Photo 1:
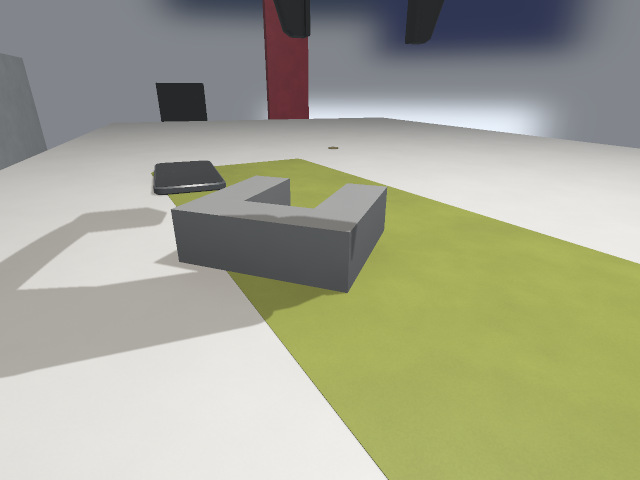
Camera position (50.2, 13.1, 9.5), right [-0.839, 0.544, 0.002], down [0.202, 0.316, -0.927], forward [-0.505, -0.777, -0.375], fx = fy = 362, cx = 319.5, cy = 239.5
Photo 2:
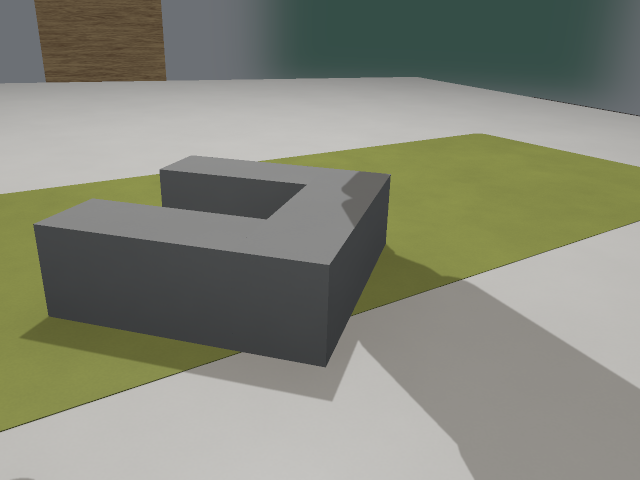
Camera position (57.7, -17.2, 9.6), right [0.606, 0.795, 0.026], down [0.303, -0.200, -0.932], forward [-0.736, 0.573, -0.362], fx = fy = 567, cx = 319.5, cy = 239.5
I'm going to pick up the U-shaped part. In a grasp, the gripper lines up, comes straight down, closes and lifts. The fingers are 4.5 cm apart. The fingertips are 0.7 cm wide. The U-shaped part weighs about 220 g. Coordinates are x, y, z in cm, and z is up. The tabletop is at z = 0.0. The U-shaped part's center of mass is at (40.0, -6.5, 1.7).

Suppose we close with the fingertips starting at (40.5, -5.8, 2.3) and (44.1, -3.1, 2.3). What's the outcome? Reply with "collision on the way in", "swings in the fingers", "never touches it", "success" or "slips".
success
